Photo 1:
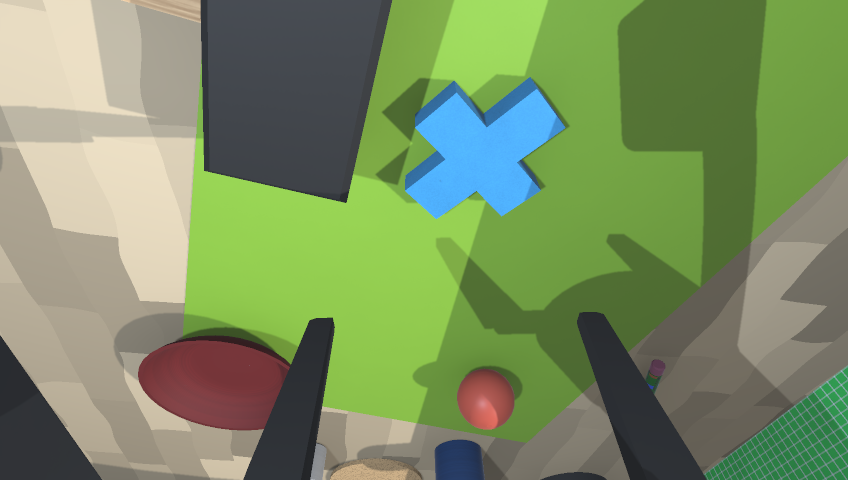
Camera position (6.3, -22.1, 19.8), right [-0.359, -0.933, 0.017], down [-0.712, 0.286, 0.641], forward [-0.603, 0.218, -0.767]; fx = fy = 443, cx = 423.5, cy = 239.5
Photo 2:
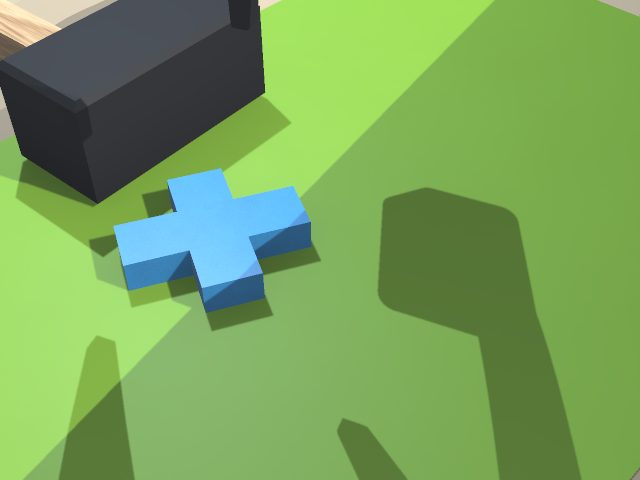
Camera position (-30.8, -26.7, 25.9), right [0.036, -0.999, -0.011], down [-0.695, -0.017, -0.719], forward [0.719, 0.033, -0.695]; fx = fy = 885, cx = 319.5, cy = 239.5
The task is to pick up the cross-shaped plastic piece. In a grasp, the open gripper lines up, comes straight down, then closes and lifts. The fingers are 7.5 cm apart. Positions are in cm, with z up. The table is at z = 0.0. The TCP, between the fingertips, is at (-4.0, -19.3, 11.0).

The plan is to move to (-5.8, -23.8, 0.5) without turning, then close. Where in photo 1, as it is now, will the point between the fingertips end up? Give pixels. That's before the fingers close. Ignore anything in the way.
(539, 152)

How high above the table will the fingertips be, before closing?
0.5 cm

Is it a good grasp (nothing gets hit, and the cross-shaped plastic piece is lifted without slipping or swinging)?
No.

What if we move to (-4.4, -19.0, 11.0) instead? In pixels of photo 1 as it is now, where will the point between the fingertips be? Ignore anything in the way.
(451, 329)

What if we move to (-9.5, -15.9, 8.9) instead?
(417, 377)

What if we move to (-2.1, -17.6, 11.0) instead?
(377, 293)

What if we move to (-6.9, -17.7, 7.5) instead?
(435, 304)
